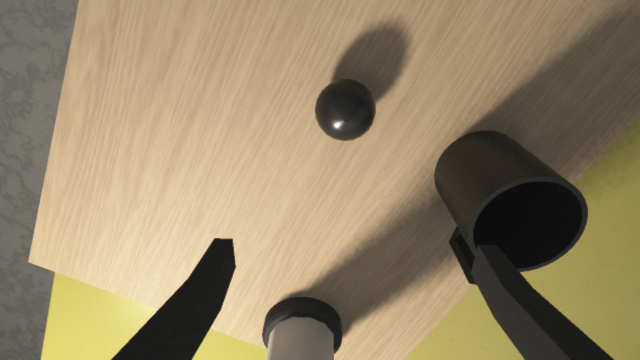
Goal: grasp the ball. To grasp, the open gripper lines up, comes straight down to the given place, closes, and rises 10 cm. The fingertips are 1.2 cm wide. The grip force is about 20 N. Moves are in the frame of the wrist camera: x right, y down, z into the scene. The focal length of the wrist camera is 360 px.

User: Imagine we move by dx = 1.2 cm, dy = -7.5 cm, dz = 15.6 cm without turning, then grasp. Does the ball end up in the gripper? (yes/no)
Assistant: yes

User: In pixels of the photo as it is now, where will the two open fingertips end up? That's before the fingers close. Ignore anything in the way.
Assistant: (298, 112) and (401, 115)

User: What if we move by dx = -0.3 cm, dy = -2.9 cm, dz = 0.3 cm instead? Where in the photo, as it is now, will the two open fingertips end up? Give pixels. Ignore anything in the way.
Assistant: (228, 164) and (461, 169)

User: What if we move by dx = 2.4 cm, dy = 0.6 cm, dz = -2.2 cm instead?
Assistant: (304, 291) and (601, 299)

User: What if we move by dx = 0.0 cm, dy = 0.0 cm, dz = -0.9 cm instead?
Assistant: (227, 258) and (486, 265)

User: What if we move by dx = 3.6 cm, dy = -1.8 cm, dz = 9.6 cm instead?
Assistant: (334, 190) and (465, 193)

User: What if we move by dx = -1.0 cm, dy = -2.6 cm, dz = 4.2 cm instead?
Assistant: (233, 175) and (409, 179)

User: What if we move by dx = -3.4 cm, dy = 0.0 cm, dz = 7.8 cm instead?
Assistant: (206, 223) and (349, 227)

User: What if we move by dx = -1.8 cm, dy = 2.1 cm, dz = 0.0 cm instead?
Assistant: (178, 316) and (417, 323)
